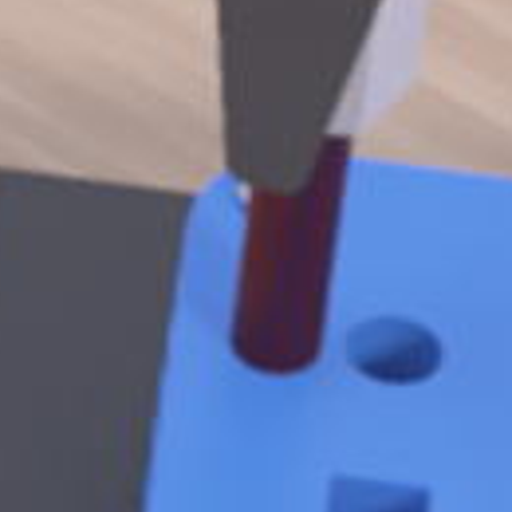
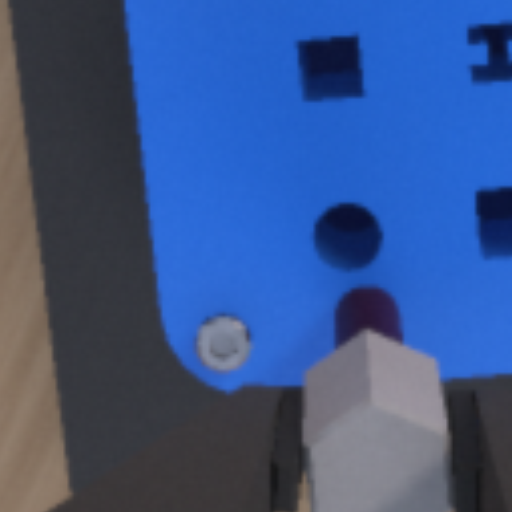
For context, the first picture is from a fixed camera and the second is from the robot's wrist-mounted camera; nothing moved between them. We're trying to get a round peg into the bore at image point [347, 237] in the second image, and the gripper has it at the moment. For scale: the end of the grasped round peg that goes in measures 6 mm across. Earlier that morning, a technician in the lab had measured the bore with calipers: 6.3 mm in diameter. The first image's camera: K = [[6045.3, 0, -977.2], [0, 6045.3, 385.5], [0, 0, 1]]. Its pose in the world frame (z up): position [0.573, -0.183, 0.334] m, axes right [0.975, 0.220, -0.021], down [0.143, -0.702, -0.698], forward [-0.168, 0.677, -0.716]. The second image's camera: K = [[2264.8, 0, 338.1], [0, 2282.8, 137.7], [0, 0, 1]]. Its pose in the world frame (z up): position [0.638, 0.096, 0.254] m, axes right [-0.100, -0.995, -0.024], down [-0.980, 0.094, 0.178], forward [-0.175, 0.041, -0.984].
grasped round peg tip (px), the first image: [275, 342]
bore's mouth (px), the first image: [393, 350]
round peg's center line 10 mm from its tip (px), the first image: [291, 234]
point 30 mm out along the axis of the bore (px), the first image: [462, 6]
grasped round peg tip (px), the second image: [367, 317]
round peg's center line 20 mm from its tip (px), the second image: [372, 385]
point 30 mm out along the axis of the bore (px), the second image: [340, 322]
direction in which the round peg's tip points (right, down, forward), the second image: [-0.01, -0.20, 0.98]
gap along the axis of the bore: 0.3 mm
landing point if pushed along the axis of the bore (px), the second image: [367, 316]
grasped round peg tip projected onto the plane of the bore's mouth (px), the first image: [275, 345]
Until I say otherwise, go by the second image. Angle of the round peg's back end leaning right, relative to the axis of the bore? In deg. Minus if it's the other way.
+2
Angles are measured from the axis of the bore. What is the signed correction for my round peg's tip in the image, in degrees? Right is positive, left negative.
2°
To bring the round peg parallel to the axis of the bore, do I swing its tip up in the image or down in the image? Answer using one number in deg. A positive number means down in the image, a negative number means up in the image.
+1
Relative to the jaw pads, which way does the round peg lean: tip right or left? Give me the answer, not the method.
left
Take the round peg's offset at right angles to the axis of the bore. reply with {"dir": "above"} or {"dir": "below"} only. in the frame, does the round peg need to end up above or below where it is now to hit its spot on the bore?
{"dir": "above"}
